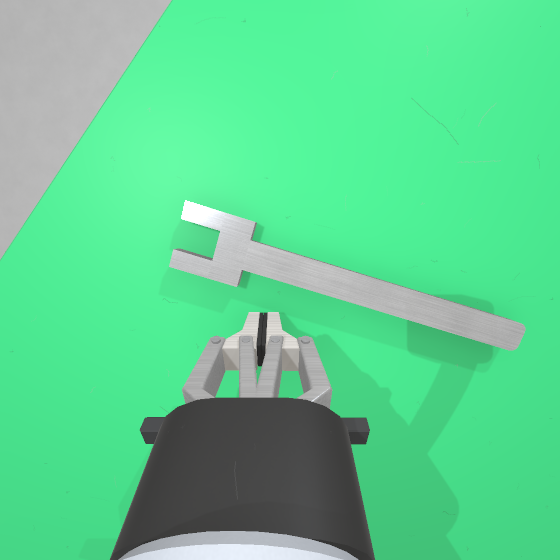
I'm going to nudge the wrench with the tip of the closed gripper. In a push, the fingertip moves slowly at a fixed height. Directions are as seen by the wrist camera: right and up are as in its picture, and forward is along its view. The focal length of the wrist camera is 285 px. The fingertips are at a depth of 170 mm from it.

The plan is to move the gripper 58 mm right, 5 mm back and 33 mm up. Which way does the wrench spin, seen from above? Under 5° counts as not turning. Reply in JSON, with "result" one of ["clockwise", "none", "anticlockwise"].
{"result": "none"}

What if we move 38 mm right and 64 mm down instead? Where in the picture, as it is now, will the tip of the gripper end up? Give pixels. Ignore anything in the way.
[327, 430]
